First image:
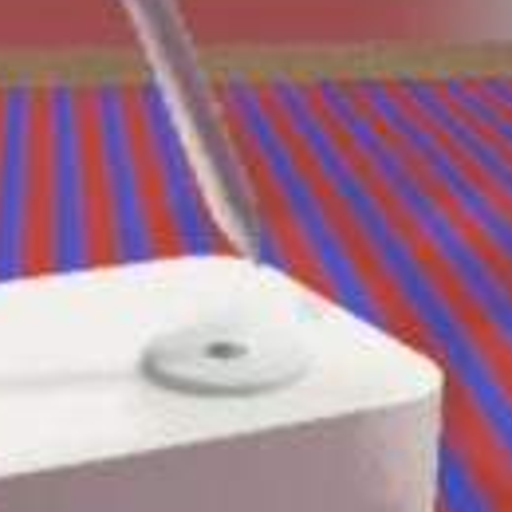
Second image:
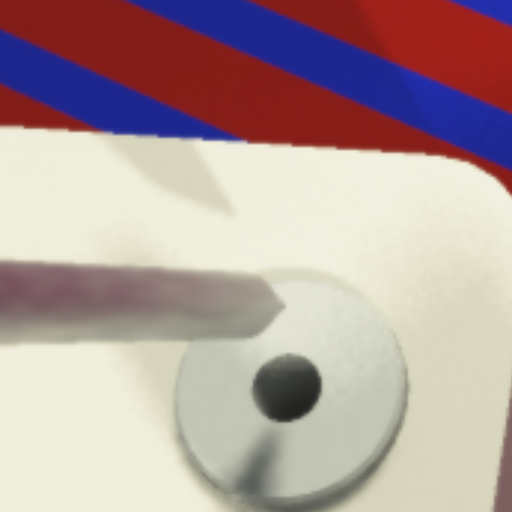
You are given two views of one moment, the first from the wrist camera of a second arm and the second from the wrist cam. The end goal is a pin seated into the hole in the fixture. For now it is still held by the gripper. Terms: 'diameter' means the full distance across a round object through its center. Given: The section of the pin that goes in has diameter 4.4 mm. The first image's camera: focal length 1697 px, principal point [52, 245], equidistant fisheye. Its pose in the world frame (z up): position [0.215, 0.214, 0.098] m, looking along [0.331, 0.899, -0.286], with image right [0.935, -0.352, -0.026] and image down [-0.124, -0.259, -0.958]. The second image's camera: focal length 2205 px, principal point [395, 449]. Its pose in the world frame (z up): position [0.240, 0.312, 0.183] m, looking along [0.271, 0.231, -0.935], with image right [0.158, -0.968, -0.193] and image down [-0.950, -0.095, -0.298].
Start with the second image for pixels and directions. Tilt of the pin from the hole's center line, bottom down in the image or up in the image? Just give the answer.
Up
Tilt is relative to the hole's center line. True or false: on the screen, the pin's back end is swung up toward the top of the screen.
False
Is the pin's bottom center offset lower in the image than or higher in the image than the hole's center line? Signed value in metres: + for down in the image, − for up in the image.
-0.0028
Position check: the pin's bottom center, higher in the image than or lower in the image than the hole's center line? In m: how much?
Higher, 0.0028 m
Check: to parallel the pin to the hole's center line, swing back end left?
No
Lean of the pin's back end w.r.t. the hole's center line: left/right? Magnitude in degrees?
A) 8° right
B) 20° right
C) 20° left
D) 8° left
D
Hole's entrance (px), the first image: [224, 350]
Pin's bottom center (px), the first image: [258, 267]
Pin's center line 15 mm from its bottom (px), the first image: [202, 131]
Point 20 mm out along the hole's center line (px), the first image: [225, 154]
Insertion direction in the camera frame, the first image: [0.03, 0.96, 0.29]
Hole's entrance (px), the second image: [286, 387]
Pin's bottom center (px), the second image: [281, 305]
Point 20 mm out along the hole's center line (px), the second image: [210, 283]
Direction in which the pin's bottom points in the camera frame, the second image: [0.32, -0.06, 0.95]
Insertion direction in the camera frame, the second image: [0.19, 0.30, 0.93]
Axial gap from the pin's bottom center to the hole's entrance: 0.0086 m
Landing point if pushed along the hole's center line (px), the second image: [310, 348]
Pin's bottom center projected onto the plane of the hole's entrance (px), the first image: [257, 349]
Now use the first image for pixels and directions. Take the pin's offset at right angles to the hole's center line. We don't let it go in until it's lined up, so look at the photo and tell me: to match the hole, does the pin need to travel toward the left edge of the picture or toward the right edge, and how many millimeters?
Toward the left edge, 3.3 mm
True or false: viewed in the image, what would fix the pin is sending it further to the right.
False
